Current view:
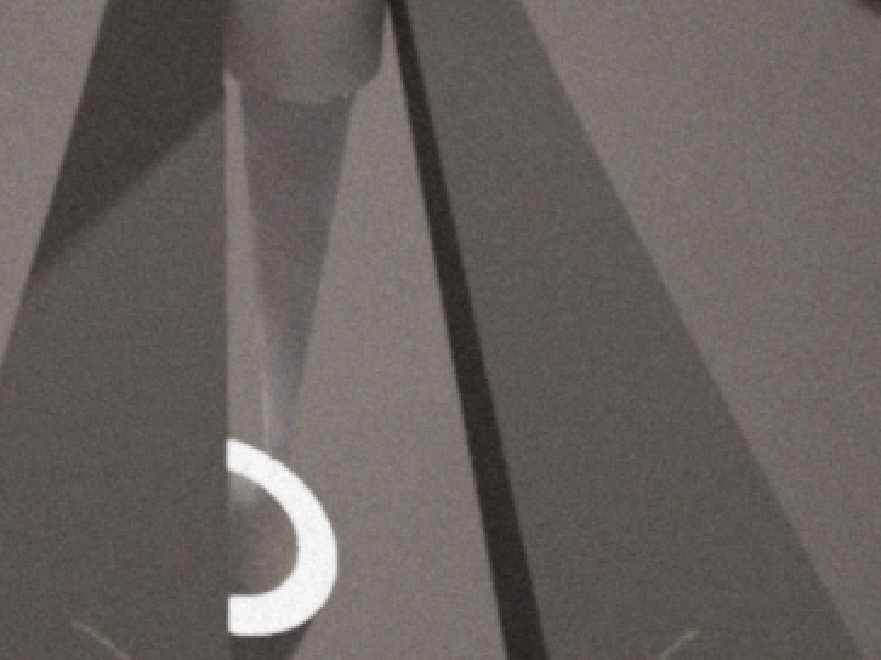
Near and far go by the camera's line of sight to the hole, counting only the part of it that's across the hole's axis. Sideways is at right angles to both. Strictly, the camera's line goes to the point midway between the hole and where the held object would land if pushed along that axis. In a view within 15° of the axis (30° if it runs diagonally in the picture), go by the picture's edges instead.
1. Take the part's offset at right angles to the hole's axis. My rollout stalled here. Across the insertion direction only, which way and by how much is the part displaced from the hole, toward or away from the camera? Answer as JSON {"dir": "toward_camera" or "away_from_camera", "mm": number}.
{"dir": "away_from_camera", "mm": 4.7}

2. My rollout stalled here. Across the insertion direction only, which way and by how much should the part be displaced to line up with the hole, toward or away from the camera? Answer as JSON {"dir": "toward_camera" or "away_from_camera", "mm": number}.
{"dir": "toward_camera", "mm": 4.7}

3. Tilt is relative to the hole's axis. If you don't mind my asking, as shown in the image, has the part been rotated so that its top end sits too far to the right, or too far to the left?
Its top end sits 16° too far to the left.

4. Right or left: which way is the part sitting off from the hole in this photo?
right

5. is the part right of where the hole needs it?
yes

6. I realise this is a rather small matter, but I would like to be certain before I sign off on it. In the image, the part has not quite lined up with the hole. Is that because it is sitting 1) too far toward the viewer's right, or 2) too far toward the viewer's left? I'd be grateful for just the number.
1
